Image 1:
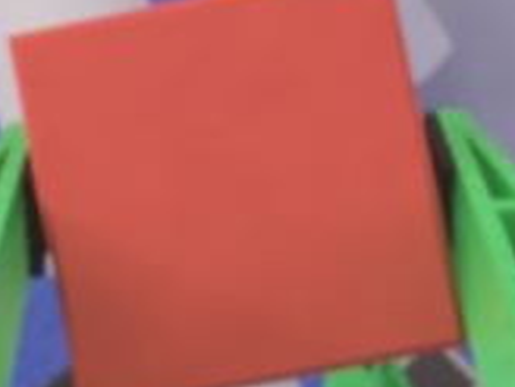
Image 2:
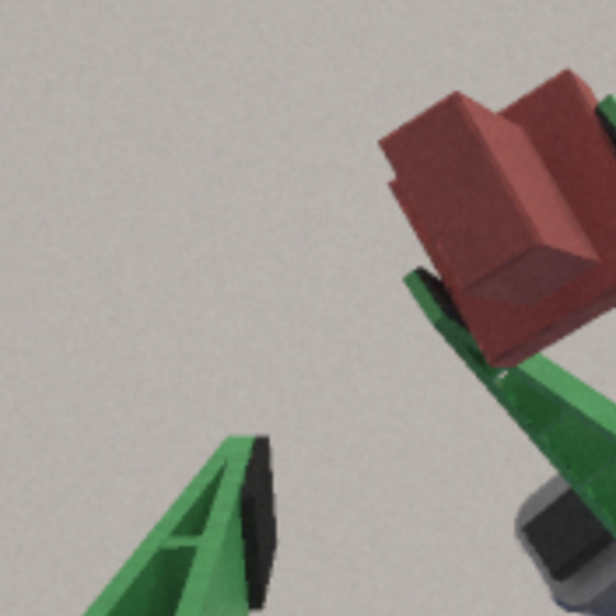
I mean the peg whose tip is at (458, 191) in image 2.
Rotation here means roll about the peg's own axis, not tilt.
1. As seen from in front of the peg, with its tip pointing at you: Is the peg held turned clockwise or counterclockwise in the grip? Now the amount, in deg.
clockwise, 10.0 degrees
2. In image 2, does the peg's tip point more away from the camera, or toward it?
toward
